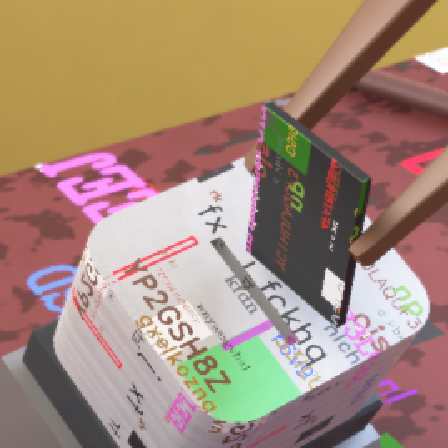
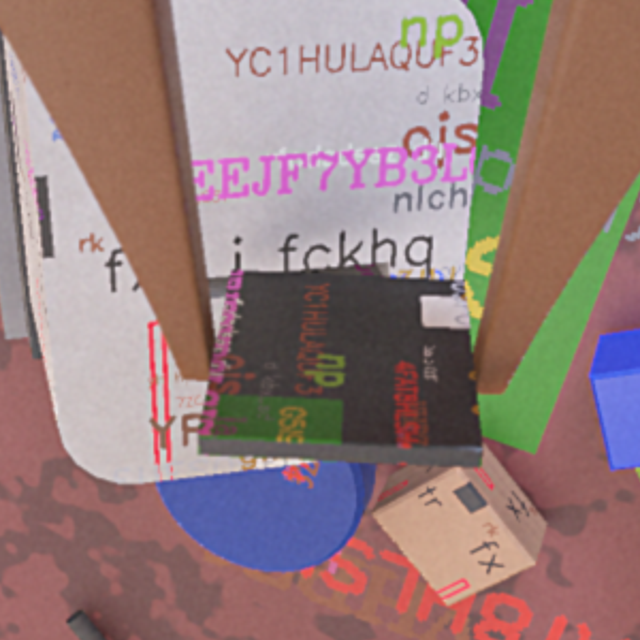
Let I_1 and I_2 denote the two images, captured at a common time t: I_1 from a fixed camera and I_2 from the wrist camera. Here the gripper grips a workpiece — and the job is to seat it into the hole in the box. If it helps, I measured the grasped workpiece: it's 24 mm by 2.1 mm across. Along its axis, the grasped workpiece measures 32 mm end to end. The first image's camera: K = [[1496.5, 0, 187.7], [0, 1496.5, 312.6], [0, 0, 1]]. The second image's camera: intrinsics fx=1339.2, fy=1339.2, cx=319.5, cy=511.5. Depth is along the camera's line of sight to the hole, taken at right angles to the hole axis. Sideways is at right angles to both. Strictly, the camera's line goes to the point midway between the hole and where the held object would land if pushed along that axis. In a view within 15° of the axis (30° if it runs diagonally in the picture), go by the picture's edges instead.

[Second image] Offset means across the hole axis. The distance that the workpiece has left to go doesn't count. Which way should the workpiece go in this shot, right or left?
It should go left.
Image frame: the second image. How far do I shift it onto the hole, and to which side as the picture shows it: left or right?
5.4 mm to the left
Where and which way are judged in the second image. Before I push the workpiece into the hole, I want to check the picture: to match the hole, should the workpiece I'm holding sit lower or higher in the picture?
lower
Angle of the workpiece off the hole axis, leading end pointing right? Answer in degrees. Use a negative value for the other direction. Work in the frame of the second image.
17
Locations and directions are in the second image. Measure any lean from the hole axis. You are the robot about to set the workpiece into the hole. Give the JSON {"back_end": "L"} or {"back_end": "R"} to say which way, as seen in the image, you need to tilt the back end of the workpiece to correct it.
{"back_end": "R"}
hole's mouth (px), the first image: (254, 290)
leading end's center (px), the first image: (294, 287)
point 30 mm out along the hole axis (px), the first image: (309, 190)
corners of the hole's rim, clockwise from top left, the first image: (209, 241), (220, 236), (300, 340), (289, 346)
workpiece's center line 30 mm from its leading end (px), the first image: (314, 149)
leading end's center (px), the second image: (347, 282)
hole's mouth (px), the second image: (281, 281)
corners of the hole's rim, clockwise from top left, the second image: (168, 281), (389, 261), (388, 282), (169, 302)
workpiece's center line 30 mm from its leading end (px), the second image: (340, 440)
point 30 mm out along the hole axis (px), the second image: (361, 420)
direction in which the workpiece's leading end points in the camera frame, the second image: [0.04, -0.59, 0.81]
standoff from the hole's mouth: 6.9 mm
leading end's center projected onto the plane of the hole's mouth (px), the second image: (329, 256)
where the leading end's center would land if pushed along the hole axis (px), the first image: (282, 308)
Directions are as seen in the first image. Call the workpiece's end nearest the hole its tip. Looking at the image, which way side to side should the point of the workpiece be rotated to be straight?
Left
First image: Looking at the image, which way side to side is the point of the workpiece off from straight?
Right
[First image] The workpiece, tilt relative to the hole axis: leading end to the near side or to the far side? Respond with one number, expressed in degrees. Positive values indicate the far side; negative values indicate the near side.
-7
